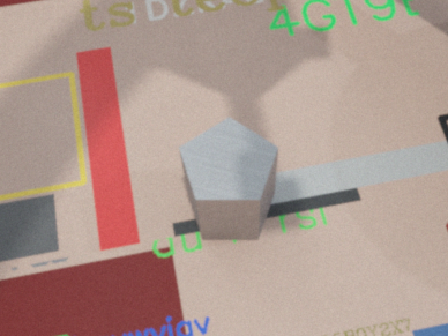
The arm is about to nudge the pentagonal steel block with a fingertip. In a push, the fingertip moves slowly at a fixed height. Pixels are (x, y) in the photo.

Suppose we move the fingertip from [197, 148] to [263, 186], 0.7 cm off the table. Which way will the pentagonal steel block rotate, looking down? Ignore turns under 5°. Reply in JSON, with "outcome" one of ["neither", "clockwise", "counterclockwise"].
{"outcome": "clockwise"}
